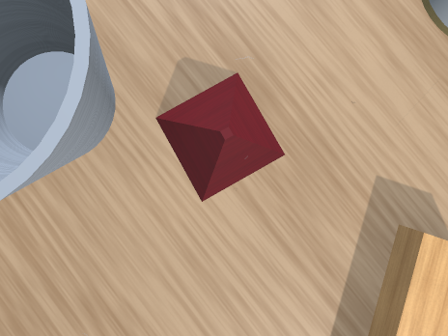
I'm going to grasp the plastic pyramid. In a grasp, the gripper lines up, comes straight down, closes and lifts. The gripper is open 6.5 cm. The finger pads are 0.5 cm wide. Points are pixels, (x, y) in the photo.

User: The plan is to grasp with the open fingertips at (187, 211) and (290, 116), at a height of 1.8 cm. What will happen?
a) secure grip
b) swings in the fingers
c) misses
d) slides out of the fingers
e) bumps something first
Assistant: d
